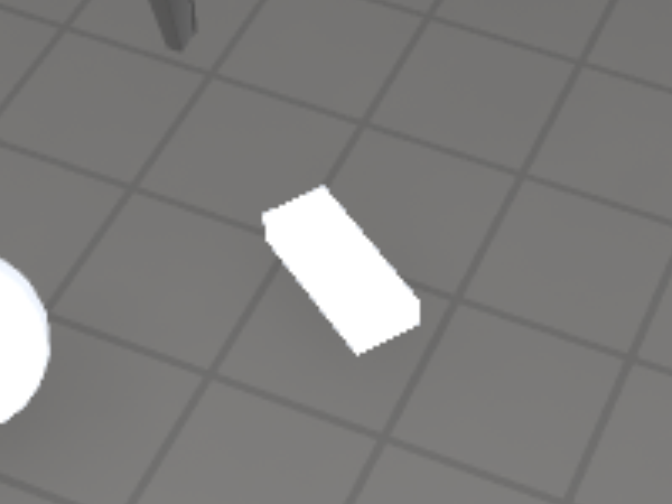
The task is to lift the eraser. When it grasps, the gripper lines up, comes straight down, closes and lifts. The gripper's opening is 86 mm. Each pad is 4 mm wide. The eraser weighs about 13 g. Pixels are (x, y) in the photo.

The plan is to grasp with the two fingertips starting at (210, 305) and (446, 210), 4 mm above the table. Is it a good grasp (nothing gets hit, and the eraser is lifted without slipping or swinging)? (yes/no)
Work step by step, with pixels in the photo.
Way in: clear.
The fingers overlap it by 8 mm from their tips.
Width at the pads: 22 mm
Once gripped, the pads press on it head-on.
Weight: about 13 g
Center of mass: (340, 268), 7 mm horizontally from the middle of where it's gripped
The pads can hold that.
Answer: yes
